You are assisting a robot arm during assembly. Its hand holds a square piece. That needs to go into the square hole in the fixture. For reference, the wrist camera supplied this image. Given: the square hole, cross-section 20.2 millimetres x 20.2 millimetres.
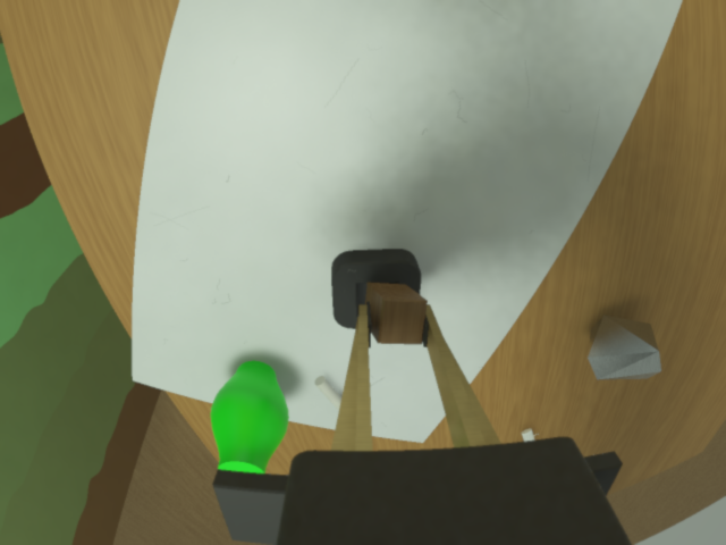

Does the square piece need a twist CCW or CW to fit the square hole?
It needs an 8° twist CCW.
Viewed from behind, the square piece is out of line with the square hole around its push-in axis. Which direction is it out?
Clockwise
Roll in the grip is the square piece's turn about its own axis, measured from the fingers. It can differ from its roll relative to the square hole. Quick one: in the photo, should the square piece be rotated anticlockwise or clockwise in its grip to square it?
It should be rotated anticlockwise in its grip.
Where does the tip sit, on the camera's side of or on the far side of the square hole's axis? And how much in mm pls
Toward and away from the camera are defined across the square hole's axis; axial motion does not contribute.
Camera's side, 2 mm
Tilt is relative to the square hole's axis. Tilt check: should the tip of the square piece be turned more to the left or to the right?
right
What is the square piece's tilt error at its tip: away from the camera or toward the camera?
The tip is off by 22° away from the camera.
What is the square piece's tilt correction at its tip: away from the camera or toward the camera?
The tip needs 22° toward the camera.
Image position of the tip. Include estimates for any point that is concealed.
(384, 302)
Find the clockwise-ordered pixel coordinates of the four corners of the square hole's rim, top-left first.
(357, 284), (397, 282), (395, 313), (357, 315)
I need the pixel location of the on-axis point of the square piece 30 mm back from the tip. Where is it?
(399, 318)
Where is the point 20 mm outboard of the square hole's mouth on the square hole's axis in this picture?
(381, 324)
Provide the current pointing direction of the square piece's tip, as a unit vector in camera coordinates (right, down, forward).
[-0.14, -0.15, 0.98]
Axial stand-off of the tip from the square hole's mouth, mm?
6 mm
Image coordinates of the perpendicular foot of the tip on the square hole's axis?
(378, 306)
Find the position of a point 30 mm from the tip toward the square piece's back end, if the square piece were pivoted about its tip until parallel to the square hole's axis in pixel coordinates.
(391, 342)
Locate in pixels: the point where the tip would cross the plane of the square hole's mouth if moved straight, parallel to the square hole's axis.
(383, 295)
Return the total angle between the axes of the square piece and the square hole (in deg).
24°
